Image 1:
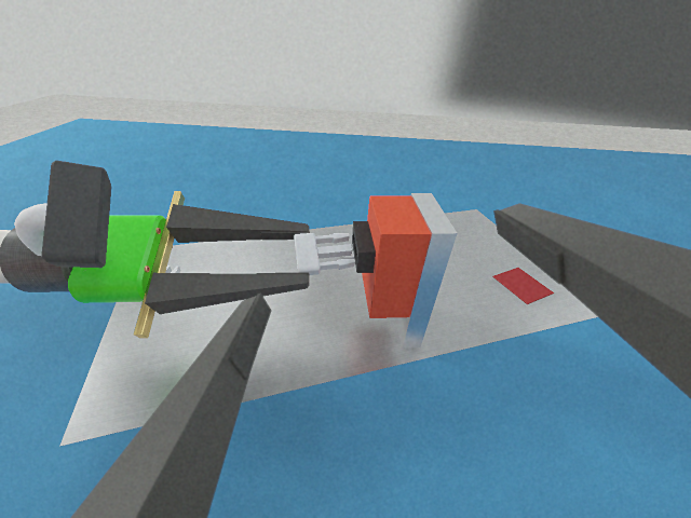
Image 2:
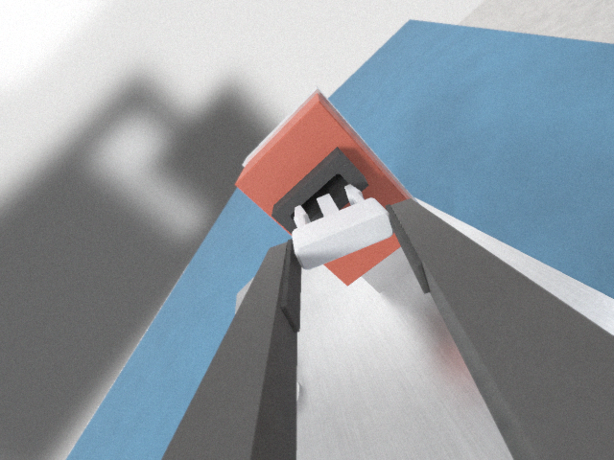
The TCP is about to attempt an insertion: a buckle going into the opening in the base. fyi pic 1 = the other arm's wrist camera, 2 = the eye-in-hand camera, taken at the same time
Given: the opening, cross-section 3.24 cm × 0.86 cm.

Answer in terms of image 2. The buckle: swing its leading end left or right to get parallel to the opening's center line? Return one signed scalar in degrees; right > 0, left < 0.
6

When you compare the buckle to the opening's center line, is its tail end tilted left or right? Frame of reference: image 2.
right

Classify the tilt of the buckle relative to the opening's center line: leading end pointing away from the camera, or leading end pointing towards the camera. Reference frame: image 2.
away

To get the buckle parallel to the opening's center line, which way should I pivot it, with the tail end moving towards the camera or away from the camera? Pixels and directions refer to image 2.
away

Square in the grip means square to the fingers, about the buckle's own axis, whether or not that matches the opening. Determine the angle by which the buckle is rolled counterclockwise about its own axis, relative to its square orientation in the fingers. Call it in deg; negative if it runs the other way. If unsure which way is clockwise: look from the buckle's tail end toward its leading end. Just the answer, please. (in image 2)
0

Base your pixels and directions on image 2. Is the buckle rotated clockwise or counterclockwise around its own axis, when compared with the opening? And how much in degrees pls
22 degrees clockwise

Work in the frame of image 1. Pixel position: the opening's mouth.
[354, 246]

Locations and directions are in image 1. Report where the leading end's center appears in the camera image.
[351, 249]

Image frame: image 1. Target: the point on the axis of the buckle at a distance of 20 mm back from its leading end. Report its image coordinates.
[327, 252]

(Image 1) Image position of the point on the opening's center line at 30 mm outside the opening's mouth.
[319, 246]

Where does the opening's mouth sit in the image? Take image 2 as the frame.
[319, 201]

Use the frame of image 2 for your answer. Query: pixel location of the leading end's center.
[325, 203]

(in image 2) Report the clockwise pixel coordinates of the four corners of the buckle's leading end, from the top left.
[294, 207], [350, 183], [356, 198], [300, 221]

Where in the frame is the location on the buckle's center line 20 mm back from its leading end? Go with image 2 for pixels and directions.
[332, 217]

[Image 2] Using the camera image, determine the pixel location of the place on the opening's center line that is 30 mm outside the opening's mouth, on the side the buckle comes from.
[321, 229]

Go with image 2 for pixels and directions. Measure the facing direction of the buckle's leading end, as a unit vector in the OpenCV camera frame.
[-0.10, -0.37, 0.92]

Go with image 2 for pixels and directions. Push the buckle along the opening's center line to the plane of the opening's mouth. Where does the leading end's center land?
[325, 200]

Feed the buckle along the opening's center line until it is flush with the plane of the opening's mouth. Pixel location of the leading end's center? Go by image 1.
[355, 249]

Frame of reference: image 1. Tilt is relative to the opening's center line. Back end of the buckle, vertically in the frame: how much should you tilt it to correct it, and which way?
5°, up

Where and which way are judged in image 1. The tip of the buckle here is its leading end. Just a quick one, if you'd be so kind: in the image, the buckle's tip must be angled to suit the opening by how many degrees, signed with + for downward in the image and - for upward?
+5°
